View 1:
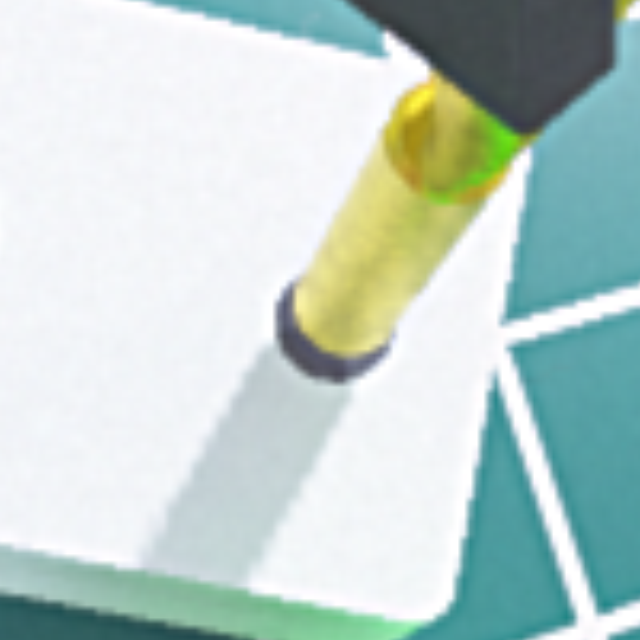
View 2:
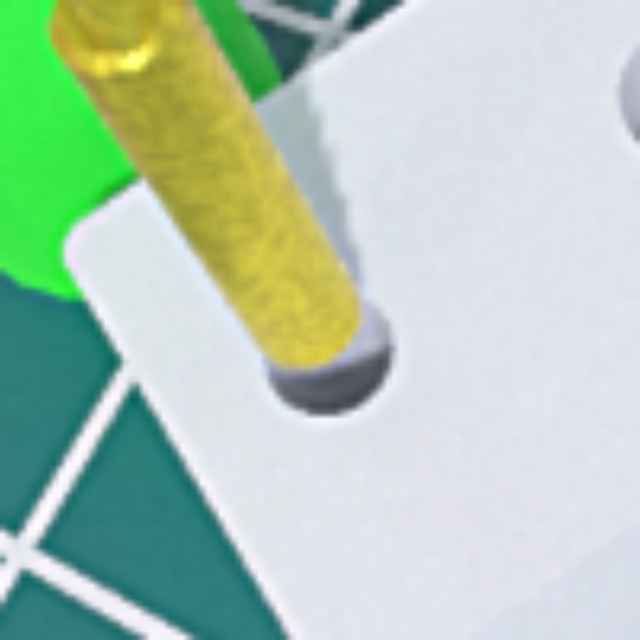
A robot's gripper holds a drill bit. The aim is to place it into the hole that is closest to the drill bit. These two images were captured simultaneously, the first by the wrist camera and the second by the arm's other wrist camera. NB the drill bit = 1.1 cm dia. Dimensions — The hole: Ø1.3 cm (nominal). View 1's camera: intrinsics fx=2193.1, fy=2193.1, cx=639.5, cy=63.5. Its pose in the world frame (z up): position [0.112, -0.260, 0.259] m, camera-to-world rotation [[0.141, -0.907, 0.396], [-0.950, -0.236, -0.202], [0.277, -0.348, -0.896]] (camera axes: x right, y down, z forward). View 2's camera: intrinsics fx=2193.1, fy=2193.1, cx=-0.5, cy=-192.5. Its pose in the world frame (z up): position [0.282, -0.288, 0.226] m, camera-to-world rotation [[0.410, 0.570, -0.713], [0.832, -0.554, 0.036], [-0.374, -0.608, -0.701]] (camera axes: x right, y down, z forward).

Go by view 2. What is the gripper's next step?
It's lined up and straight, so push it straight in.
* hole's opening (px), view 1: (335, 321)
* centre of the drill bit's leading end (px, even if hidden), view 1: (346, 304)
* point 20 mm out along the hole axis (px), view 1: (367, 271)
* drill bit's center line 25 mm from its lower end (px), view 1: (390, 236)
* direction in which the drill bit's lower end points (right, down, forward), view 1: [-0.28, 0.35, 0.90]
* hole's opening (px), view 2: (328, 352)
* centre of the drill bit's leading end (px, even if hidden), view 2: (307, 318)
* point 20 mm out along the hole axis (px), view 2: (268, 255)
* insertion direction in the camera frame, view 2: [0.37, 0.61, 0.70]
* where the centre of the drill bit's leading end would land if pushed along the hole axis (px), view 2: (328, 352)
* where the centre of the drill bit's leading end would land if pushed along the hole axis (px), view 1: (335, 321)
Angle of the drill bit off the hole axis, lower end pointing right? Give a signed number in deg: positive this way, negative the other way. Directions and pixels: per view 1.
0
